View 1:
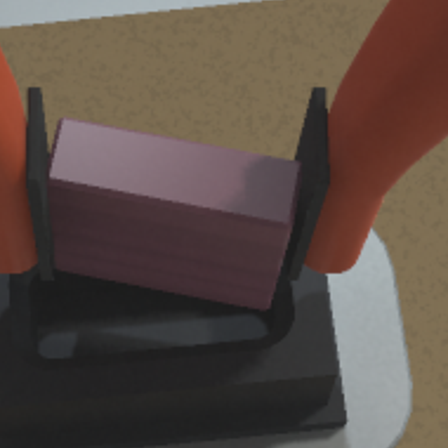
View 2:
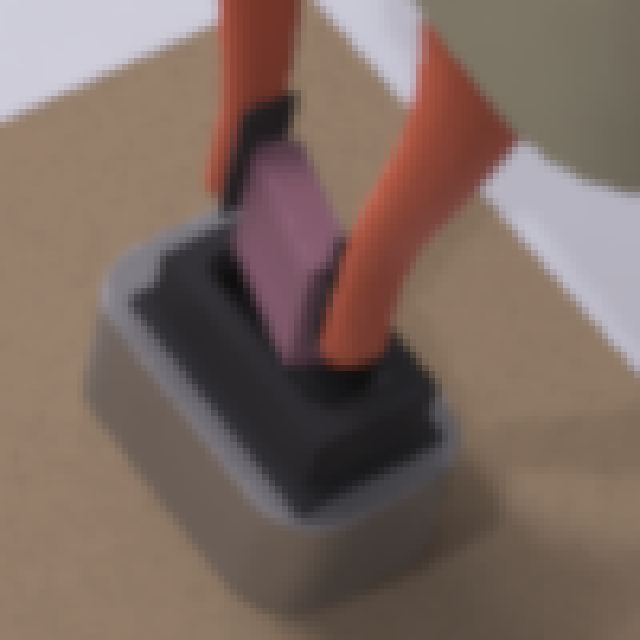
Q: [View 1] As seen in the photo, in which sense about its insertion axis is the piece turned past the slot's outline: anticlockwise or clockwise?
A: clockwise

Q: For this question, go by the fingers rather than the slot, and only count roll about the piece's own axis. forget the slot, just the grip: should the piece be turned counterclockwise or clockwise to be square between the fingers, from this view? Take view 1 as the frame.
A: counterclockwise

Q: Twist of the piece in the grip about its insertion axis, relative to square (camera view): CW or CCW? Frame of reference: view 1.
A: CW

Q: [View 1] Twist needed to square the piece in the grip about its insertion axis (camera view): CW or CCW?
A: CCW

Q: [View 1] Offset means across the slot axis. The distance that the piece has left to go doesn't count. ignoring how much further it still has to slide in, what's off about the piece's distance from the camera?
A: it's too far

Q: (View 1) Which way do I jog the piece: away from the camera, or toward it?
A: toward

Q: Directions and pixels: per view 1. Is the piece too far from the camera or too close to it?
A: Too far from the camera, by 2.5 mm.

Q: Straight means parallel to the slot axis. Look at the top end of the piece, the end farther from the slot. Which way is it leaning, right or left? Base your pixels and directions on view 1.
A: Right

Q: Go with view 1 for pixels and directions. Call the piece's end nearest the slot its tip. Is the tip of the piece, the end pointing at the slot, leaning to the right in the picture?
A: No

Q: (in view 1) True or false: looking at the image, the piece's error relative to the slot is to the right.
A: True
